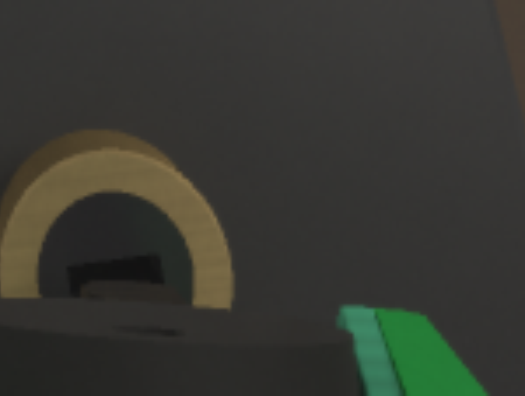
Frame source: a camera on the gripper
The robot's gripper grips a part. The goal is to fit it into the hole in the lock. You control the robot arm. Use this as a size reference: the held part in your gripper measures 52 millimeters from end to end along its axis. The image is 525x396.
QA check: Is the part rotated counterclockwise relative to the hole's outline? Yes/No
No

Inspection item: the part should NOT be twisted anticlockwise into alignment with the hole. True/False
False

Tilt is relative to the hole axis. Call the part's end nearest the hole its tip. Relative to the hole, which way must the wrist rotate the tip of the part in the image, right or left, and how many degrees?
Left, 4 degrees

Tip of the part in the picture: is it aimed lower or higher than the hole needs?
lower

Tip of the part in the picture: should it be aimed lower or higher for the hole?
higher
